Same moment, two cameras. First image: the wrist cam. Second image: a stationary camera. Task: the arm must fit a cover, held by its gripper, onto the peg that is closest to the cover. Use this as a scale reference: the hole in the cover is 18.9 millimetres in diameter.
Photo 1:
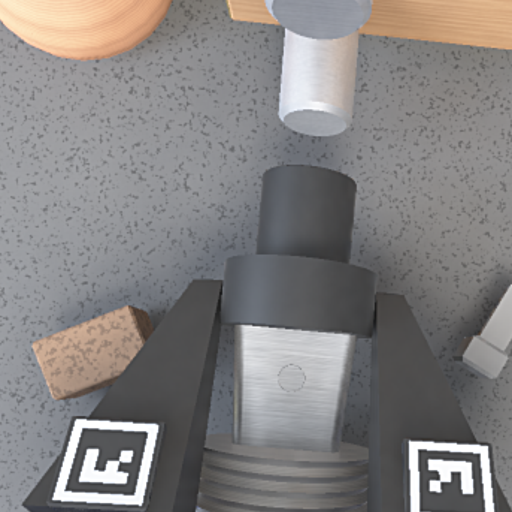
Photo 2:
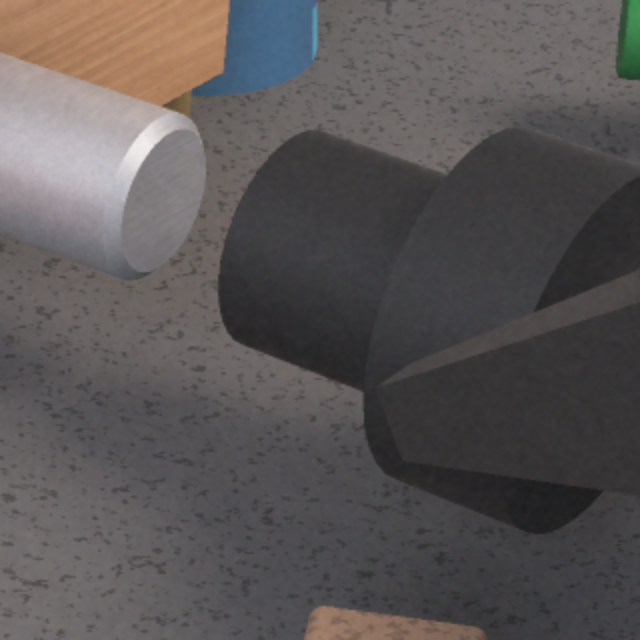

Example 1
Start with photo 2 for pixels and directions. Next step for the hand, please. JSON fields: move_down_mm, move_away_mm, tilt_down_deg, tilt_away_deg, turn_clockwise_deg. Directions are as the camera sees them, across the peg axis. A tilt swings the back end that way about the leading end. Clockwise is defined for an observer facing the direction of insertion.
{"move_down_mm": 0.4, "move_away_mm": 0.4, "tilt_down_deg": -1, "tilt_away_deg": 0, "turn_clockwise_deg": 0}
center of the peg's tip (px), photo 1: (315, 123)
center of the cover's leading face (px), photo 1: (309, 180)
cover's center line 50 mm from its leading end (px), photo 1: (291, 387)
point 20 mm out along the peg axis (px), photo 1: (308, 205)
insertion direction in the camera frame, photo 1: [0.08, -1.00, 0.02]
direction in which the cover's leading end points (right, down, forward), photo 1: [0.09, -1.00, 0.01]
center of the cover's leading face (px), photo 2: (280, 237)
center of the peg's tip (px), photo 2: (164, 201)
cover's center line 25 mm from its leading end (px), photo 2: (496, 317)
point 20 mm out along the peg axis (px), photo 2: (329, 259)
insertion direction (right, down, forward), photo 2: [-0.77, -0.34, 0.55]
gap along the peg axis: 14.2 mm
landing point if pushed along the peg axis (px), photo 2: (163, 196)
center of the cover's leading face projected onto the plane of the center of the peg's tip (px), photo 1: (314, 122)
